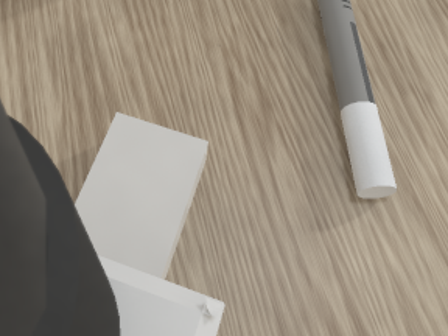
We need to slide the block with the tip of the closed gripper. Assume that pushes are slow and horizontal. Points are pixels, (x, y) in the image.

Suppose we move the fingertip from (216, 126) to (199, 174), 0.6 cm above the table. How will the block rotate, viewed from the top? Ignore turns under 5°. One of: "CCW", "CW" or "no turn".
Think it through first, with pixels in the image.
In the image, it goes mostly down.
The center of mass is at (135, 205). Projected to the push's height, it's at (136, 209).
The push's line passes right of the center of mass.
Pushing down, right of the center of mass, turns it clockwise.
Answer: CW
